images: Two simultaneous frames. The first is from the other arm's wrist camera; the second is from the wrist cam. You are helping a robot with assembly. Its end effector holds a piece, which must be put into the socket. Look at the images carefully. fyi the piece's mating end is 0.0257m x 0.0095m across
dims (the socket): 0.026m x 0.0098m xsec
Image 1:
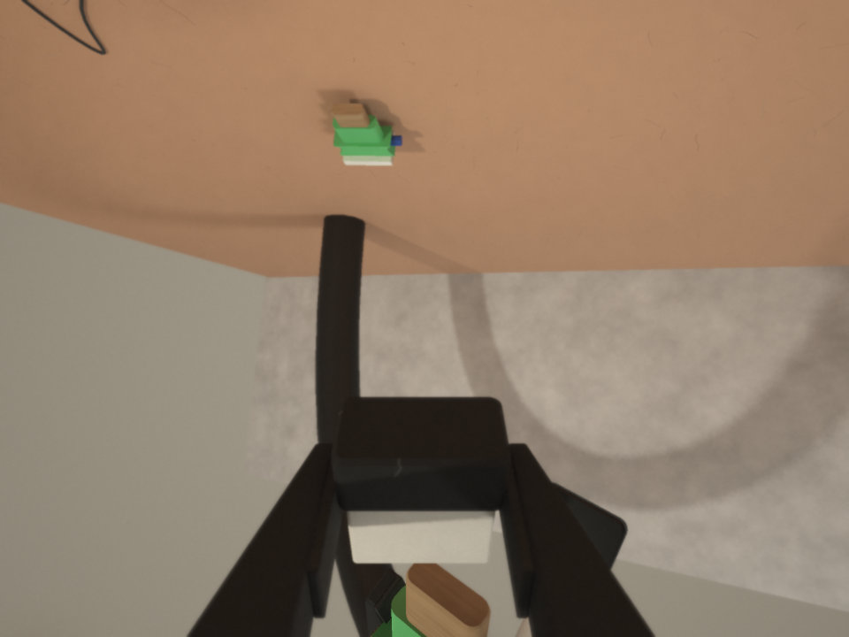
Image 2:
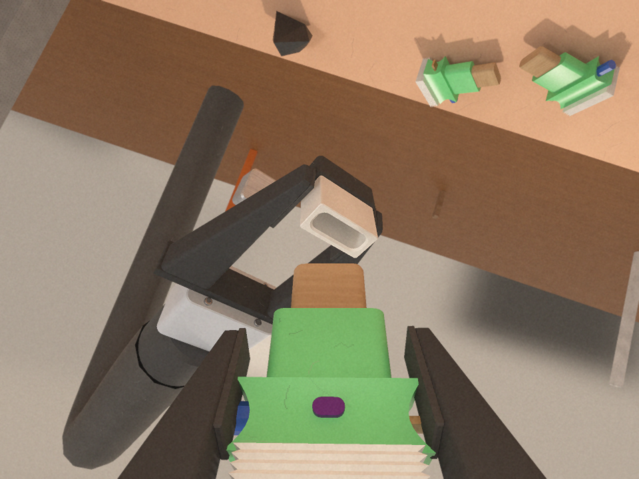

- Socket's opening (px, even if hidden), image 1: [420, 533]
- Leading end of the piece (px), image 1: [447, 590]
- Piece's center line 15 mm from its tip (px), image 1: [445, 619]
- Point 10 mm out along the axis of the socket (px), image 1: [420, 555]
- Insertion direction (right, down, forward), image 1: [0.00, -0.82, -0.58]
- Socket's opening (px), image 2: [339, 232]
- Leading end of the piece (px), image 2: [328, 271]
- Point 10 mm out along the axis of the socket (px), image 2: [340, 248]
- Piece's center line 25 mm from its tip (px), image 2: [328, 329]
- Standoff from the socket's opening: 27.8 mm
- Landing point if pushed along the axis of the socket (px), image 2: [326, 224]
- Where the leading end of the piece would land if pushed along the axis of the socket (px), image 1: [450, 532]
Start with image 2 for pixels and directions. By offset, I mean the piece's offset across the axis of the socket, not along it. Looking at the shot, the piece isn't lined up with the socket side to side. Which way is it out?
Left
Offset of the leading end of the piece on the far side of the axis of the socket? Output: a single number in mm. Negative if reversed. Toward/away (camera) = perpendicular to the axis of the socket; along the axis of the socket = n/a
-5.0
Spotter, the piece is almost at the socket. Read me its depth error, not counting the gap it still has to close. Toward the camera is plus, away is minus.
+5.0 mm
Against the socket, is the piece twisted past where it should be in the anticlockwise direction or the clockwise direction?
anticlockwise
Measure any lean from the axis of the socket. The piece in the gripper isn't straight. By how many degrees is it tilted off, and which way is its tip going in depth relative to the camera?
3°, tip toward the camera
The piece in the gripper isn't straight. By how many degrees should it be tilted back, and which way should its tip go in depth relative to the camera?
3°, tip away from the camera
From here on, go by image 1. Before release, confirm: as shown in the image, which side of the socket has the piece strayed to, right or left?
Right
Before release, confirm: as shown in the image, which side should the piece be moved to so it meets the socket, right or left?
Left
